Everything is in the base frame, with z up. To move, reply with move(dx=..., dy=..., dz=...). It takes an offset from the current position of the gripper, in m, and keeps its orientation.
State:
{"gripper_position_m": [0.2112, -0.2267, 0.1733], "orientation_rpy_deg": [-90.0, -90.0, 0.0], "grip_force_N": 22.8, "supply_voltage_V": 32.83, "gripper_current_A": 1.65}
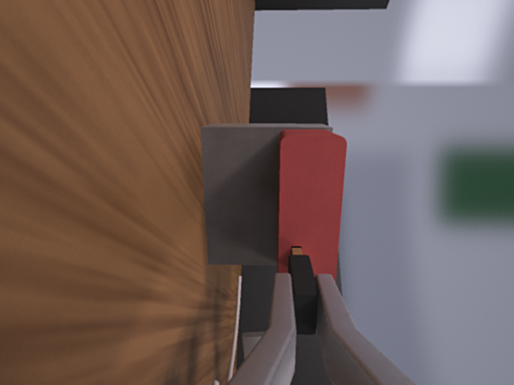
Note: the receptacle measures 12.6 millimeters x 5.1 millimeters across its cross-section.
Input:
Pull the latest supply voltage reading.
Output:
32.83 V
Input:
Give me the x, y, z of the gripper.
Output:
[0.2112, -0.2267, 0.1733]
